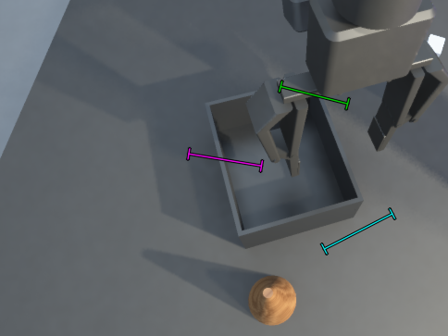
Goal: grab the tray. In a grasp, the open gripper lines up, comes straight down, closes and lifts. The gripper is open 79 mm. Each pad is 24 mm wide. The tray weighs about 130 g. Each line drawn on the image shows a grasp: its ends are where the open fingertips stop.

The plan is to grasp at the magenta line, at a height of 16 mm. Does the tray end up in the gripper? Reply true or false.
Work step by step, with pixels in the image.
Open fingertips: (188, 153) and (261, 165)
Way in: clear.
The fingers overlap it by 37 mm from their tips.
Width at the pads: 15 mm
Once gripped, the pads press on it head-on.
Weight: about 130 g
Center of mass: (280, 164), 61 mm horizontally from the middle of where it's gripped
The pads can hold that.
Answer: true
